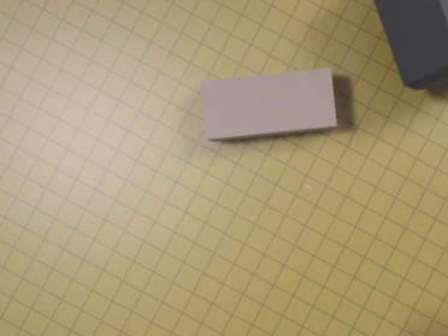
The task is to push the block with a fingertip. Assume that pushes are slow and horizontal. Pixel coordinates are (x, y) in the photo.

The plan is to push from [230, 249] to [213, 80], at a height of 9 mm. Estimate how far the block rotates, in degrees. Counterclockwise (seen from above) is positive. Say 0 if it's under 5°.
-60
